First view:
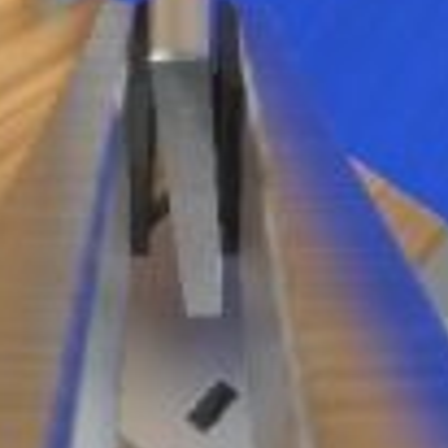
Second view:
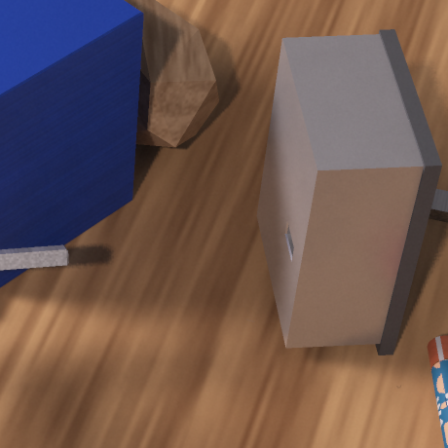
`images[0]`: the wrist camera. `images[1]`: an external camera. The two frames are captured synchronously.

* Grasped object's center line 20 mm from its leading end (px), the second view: (5, 259)
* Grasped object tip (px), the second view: (67, 254)
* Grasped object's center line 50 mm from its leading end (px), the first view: (190, 125)
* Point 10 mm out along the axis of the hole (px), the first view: (212, 392)
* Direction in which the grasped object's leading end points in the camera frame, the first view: [0.04, 0.50, 0.86]
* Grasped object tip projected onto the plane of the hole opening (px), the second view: (288, 245)

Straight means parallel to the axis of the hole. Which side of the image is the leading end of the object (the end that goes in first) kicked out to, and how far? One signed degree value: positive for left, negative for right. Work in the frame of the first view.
-1.6°

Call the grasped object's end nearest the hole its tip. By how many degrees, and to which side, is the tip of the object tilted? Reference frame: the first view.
1.6° to the right
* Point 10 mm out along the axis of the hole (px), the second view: (258, 242)

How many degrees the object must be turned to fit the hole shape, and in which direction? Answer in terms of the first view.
39.2° clockwise

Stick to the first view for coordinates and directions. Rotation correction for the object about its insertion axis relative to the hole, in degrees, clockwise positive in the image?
+39.2

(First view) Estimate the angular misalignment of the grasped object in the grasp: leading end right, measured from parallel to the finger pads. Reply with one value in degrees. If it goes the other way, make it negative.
+2.6
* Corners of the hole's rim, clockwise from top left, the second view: (287, 222), (293, 247), (291, 259), (285, 234)
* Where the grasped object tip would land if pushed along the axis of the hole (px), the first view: (204, 400)

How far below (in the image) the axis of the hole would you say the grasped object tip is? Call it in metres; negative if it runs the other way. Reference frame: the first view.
-0.001

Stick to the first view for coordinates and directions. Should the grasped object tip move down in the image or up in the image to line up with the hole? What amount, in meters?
Down, 0.001 m
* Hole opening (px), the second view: (289, 240)
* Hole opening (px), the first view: (212, 404)

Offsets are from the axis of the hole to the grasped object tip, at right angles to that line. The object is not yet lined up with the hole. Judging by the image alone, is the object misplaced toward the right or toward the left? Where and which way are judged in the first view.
Toward the left

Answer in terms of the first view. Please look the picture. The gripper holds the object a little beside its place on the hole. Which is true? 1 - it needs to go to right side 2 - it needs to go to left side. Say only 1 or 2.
1
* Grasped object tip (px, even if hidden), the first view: (204, 279)

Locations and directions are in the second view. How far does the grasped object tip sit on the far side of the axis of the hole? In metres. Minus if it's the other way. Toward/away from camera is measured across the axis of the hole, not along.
+0.001

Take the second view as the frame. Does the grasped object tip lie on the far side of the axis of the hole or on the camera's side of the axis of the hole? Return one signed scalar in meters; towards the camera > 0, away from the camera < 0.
-0.001
